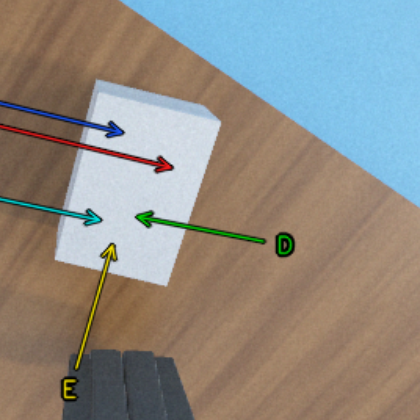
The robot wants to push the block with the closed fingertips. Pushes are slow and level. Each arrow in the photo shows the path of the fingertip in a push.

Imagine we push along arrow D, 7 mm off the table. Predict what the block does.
It slides, and turns clockwise by about 40° (seen from above).

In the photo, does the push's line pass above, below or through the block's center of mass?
Below it

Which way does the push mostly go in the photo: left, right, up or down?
left

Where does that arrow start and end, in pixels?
From (263, 241) to (137, 216)
